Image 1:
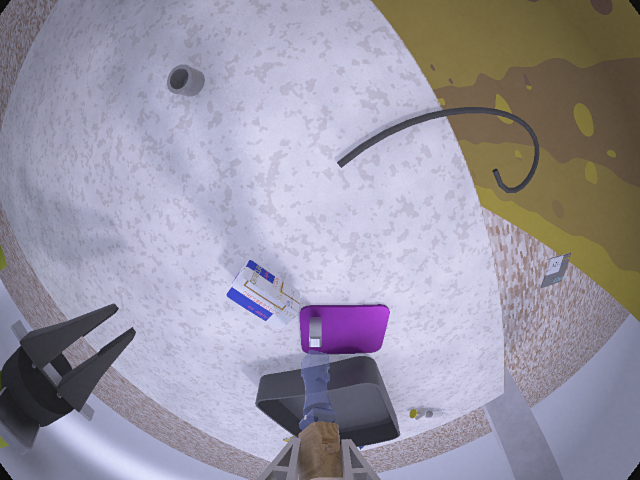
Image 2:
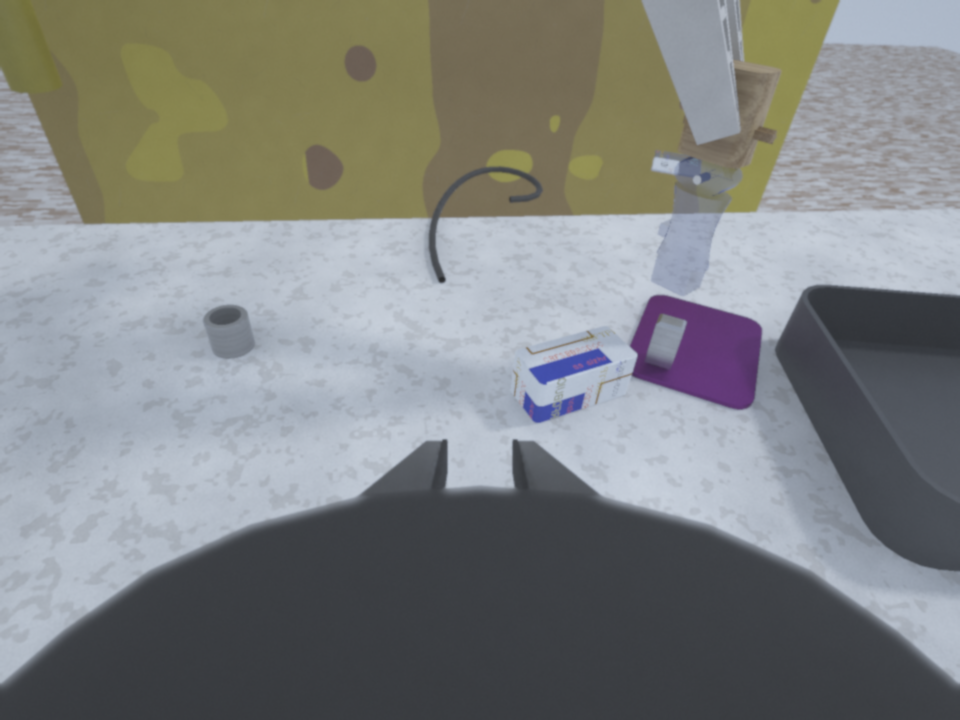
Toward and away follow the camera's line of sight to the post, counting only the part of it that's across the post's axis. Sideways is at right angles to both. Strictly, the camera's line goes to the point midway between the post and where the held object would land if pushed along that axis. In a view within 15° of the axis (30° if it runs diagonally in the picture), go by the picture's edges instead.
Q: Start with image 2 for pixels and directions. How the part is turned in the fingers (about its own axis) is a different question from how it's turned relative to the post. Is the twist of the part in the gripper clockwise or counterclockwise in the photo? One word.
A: clockwise
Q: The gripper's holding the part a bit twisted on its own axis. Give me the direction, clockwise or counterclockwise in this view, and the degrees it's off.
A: Clockwise, 24°
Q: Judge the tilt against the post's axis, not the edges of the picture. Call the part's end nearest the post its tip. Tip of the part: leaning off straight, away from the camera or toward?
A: Toward
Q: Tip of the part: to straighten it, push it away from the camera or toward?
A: Away
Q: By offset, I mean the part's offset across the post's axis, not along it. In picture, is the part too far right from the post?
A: No
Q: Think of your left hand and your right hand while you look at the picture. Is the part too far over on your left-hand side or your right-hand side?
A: It's too far over on the left-hand side.
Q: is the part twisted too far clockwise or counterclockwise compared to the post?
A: clockwise
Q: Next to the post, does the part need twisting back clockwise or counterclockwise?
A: counterclockwise
